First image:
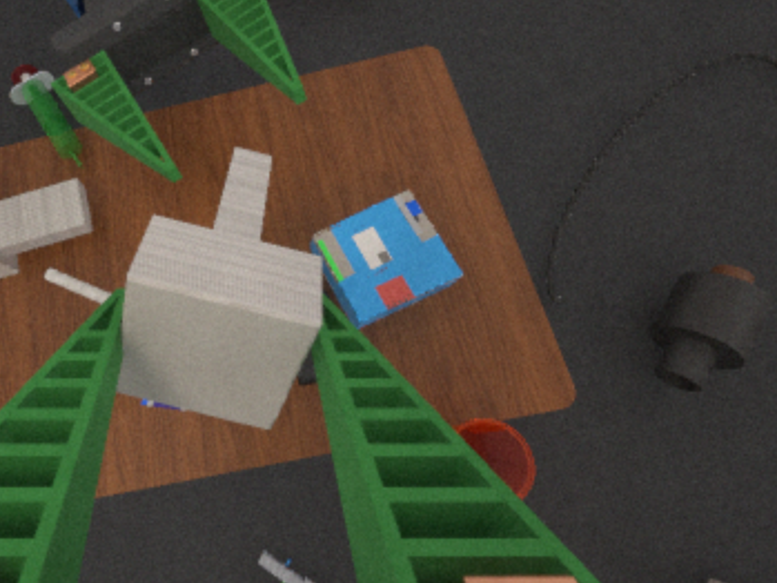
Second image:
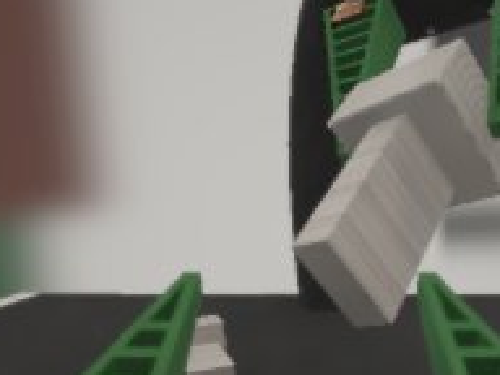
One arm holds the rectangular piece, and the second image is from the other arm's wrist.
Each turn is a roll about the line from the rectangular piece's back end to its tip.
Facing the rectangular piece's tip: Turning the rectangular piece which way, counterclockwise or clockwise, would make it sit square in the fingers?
Clockwise
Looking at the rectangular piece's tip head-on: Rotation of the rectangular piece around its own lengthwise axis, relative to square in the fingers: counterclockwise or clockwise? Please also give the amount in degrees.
11 degrees counterclockwise
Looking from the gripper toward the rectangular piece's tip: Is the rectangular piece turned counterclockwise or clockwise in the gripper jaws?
Clockwise
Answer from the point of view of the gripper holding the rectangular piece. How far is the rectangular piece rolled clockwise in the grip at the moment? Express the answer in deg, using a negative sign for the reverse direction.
+11
